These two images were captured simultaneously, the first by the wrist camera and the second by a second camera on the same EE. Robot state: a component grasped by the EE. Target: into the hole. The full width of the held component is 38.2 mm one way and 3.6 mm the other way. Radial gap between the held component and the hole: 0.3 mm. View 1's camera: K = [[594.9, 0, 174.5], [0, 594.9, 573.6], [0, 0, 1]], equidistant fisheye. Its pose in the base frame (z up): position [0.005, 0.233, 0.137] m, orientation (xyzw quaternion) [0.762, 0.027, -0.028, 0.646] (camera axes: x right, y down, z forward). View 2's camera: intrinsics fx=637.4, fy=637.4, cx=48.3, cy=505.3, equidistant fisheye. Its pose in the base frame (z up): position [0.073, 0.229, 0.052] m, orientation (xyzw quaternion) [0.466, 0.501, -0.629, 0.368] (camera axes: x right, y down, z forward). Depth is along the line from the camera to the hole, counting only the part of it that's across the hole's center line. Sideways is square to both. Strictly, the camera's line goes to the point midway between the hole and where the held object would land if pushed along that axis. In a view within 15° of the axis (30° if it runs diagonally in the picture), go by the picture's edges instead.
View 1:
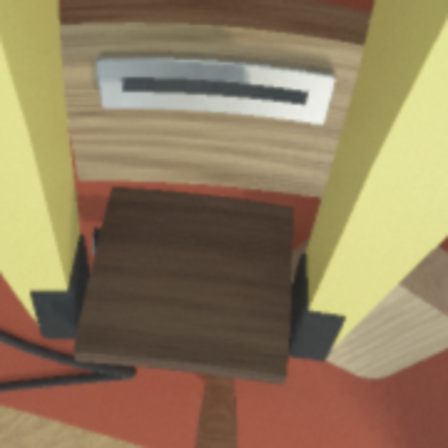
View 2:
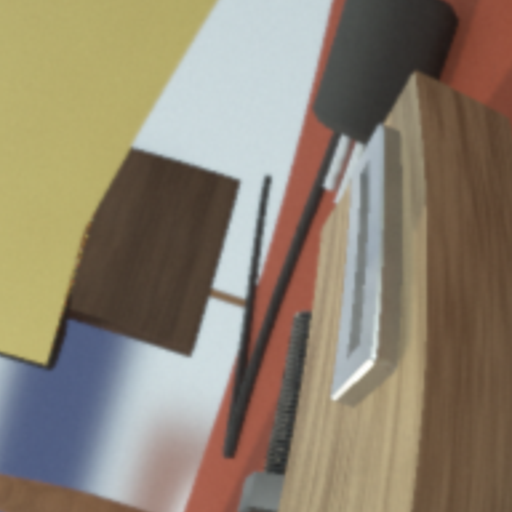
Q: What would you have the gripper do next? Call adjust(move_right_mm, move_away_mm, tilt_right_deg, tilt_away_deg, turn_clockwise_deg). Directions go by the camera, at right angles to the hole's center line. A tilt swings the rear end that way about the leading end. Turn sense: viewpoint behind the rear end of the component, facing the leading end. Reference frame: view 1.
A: adjust(0.8, -16.9, 2, -1, -1)
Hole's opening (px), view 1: x=214, y=88
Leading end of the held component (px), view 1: x=202, y=198
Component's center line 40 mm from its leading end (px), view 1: x=181, y=354
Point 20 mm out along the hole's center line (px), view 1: x=210, y=142
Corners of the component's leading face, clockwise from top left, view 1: x=111, y=185, x=293, y=206, x=290, y=217, x=112, y=196
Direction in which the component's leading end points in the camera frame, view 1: [0.12, -0.98, 0.15]
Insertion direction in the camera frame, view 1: [0.08, -0.98, 0.16]
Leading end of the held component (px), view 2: x=219, y=261
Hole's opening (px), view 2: x=361, y=247
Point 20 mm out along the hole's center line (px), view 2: x=239, y=202
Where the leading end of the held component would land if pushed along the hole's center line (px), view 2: x=322, y=297
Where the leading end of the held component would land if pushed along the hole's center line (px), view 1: x=206, y=144
